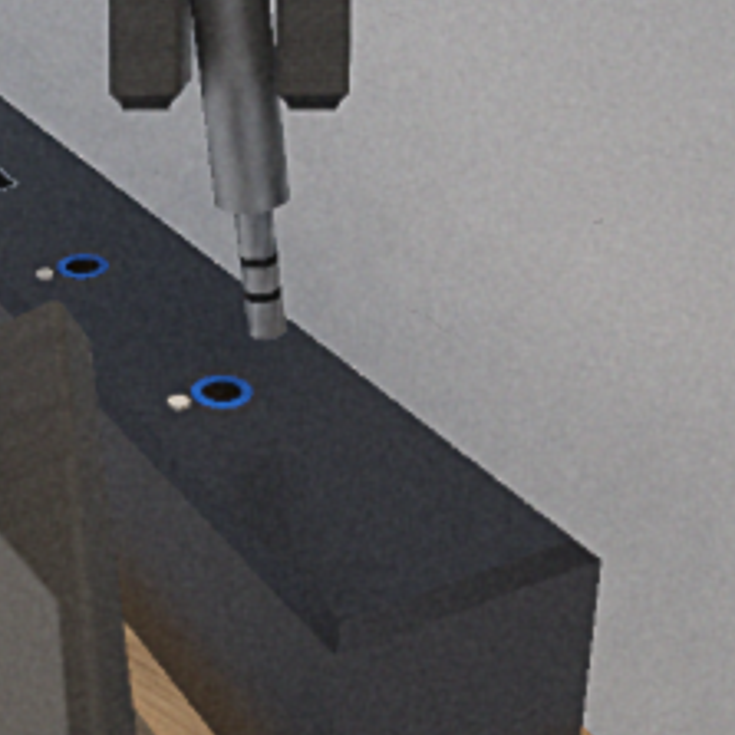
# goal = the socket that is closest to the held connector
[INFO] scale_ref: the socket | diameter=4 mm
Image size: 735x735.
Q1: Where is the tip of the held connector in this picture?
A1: [267, 334]
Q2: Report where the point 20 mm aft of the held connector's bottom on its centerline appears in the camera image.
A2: [245, 137]
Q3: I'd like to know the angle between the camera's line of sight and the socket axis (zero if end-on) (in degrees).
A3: 58
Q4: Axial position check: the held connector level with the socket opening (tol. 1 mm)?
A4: no
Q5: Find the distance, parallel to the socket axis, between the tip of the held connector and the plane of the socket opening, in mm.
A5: 8 mm
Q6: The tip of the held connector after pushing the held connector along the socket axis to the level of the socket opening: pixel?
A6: [267, 403]
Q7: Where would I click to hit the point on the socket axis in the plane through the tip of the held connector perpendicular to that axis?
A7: [221, 324]
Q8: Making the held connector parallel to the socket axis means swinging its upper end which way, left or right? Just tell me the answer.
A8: right
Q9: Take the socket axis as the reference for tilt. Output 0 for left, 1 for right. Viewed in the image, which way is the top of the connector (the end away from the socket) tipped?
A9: 0
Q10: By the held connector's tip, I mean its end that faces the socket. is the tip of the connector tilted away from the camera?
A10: no
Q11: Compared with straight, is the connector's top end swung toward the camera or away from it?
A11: The top end is swung away from the camera.
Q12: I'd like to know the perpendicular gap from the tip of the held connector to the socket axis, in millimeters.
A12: 5
